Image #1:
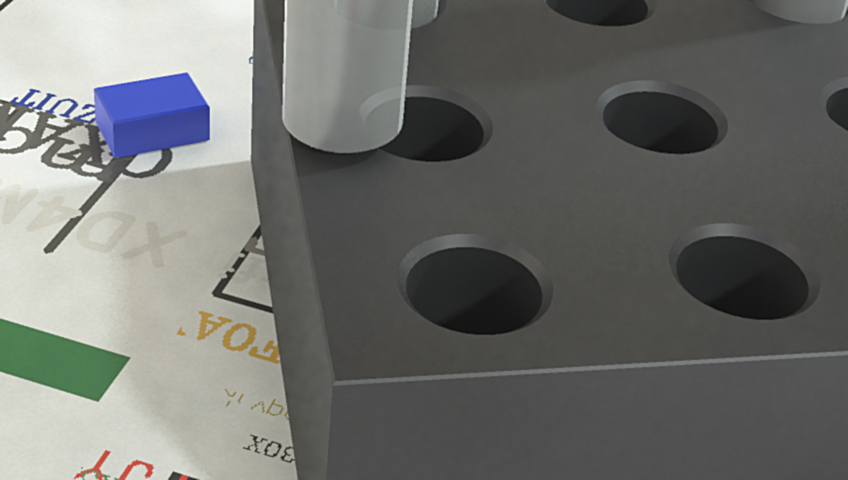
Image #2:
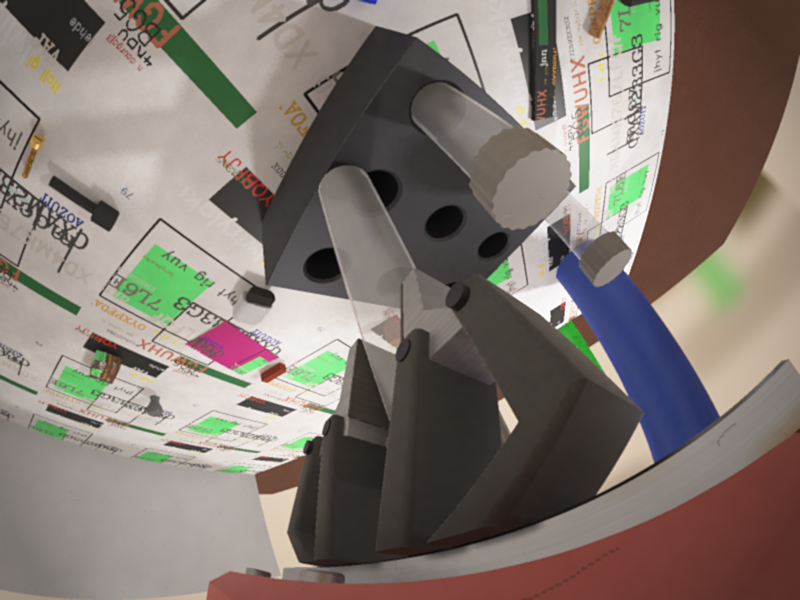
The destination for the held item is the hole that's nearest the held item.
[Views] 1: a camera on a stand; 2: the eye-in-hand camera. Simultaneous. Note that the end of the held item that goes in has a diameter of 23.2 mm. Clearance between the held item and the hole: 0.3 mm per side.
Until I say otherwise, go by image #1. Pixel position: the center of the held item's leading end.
[342, 121]

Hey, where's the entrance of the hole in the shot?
[425, 122]

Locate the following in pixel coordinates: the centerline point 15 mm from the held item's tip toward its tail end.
[345, 55]

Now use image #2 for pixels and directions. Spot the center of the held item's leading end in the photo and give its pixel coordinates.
[344, 187]

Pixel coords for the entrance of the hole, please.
[375, 194]

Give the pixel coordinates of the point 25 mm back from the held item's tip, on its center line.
[357, 220]

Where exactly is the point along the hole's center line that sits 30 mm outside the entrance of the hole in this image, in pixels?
[396, 233]

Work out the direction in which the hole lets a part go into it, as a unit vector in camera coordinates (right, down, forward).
[-0.33, -0.75, 0.57]

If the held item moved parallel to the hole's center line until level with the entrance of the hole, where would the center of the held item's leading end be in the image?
[343, 185]

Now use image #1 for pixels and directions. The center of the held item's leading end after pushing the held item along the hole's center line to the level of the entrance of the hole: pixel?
[341, 129]

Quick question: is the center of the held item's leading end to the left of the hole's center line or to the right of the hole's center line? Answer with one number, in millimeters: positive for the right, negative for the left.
-16.1

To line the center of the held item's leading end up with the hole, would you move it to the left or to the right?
Right

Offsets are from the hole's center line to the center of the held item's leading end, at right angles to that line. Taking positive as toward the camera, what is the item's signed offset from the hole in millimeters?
+5.2 mm

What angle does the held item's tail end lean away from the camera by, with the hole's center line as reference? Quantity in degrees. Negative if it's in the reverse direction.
0

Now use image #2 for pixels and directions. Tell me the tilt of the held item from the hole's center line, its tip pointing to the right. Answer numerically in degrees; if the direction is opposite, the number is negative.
0

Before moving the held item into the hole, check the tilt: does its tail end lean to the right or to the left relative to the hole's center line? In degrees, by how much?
0 deg
